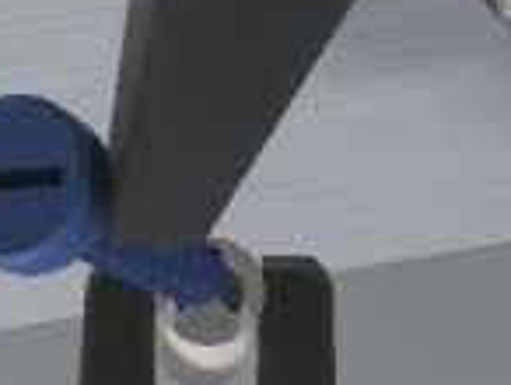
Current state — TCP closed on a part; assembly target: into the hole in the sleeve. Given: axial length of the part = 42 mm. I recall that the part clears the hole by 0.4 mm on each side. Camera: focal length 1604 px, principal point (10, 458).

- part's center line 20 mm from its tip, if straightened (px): (200, 232)
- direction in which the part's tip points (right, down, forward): [0.41, 0.05, 0.91]
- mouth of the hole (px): (209, 291)
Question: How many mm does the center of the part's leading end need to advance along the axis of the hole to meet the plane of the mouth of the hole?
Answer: Unclear when looking along the axis: roughly 0 to 16 mm. A look from the side would help.
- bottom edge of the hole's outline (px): (209, 326)
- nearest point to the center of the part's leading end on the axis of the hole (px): (211, 272)
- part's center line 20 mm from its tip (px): (120, 236)
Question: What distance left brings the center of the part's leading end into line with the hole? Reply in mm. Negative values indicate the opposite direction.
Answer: -1
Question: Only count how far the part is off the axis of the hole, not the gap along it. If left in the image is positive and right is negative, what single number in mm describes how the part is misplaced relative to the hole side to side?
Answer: +1 mm
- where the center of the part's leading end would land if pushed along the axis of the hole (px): (196, 294)
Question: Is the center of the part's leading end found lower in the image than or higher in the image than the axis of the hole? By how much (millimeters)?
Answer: 0 mm
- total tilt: 18°
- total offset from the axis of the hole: 1 mm
